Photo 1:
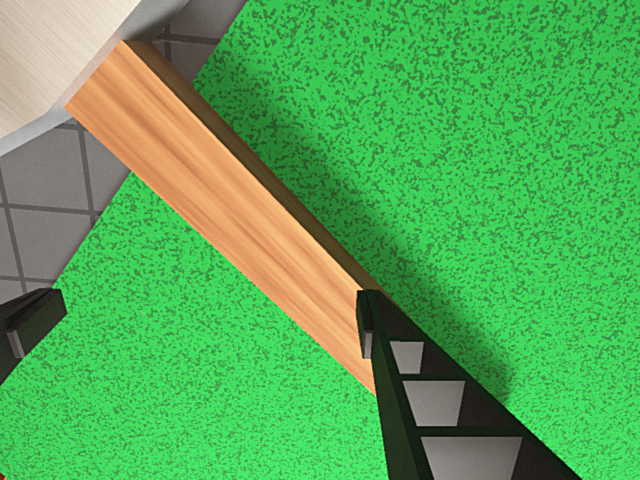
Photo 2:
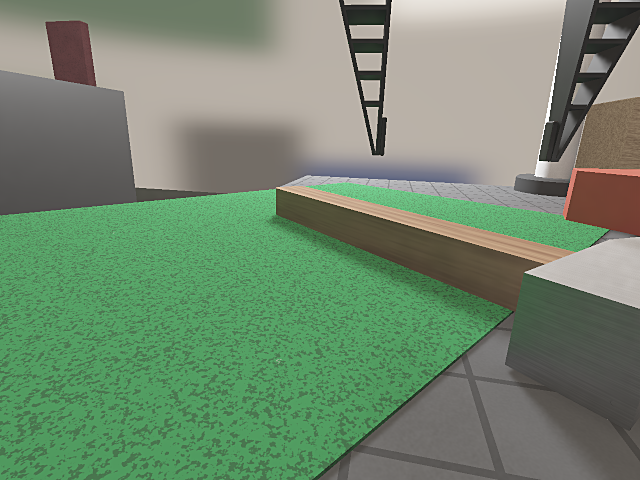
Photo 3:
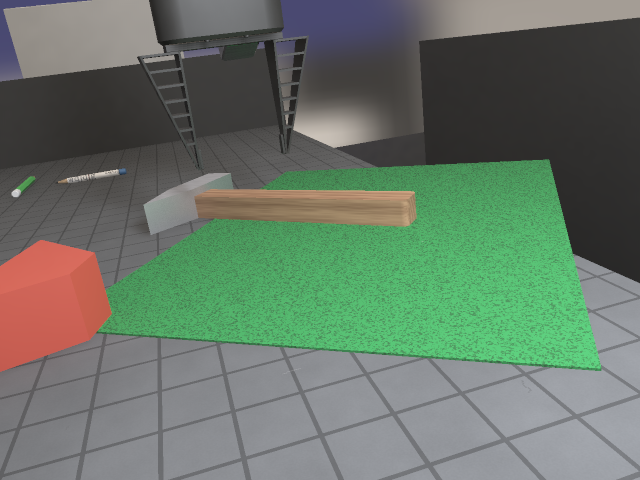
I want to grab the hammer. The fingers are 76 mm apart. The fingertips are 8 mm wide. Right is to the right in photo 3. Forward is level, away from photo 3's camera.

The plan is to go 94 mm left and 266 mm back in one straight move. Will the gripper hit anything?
No.
